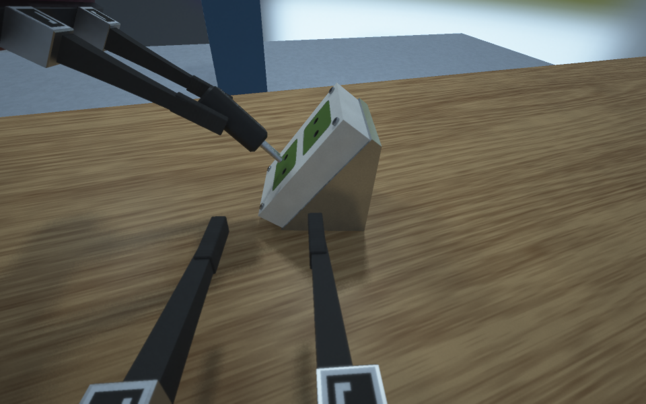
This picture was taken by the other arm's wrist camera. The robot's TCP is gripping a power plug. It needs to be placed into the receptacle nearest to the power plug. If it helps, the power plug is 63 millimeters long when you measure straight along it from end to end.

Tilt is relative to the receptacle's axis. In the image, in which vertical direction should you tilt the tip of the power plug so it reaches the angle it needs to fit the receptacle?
Up

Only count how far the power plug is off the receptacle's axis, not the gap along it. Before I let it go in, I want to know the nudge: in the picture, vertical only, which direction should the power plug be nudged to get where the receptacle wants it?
Down

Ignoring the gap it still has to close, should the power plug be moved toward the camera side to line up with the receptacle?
No

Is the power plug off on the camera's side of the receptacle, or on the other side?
the camera's side

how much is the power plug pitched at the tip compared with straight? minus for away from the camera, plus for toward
+3°

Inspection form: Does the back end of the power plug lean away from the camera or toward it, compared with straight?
The back end leans 3° away from the camera.

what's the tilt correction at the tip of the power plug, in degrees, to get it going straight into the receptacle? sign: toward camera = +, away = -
-3°
